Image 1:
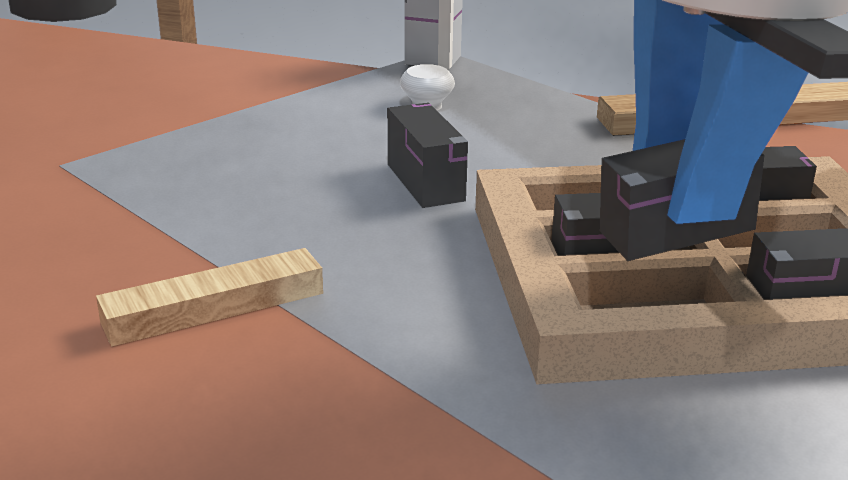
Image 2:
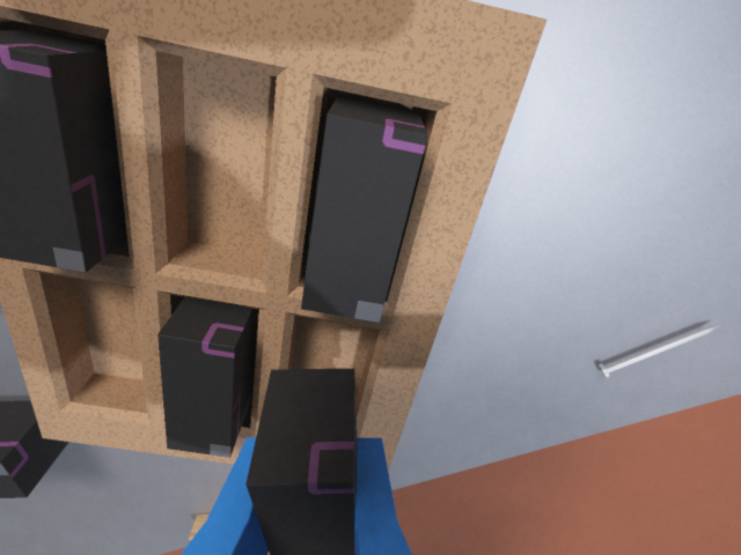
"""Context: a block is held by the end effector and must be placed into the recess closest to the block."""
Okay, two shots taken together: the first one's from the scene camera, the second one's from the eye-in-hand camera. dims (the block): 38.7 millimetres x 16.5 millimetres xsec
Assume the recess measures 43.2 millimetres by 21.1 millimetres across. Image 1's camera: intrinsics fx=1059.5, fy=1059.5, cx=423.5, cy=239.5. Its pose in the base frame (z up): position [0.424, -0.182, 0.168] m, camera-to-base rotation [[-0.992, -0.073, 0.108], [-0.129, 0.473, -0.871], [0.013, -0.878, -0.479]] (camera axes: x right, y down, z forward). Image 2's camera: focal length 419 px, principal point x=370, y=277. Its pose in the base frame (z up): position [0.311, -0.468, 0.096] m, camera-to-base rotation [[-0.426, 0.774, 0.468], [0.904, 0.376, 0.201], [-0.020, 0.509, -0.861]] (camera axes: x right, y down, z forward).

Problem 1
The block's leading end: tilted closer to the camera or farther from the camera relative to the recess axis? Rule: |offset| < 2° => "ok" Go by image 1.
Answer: farther
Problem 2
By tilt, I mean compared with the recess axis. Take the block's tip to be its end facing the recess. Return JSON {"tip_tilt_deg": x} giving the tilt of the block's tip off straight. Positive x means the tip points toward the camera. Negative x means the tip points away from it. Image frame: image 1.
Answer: {"tip_tilt_deg": -5}
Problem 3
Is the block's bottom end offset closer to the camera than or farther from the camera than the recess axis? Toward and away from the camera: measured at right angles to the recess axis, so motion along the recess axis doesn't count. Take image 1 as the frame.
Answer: farther
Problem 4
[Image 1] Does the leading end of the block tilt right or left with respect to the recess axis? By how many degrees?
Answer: right, 3°
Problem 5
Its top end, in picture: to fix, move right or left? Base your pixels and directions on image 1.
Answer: right
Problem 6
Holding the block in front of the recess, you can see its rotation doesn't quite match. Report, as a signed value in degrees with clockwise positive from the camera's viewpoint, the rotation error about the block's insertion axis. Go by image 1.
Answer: -11 degrees
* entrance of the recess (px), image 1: x=649, y=281
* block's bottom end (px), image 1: x=677, y=230
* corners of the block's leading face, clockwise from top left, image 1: x=599, y=231, x=723, y=201, x=755, y=229, x=627, y=262
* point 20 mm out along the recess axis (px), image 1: x=658, y=219
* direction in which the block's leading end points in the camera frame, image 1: [0.07, 0.84, 0.54]
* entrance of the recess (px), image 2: x=324, y=391
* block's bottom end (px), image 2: x=320, y=426
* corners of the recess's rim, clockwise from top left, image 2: x=292, y=320, x=379, y=335, x=349, y=448, x=278, y=438
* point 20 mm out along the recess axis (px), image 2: x=314, y=457
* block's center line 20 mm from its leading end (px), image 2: x=312, y=520
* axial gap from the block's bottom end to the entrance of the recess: 16.1 mm
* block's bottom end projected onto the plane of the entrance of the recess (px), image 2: x=327, y=375
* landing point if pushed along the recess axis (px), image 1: x=669, y=281
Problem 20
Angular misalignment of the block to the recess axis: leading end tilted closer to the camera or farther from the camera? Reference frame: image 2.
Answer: closer
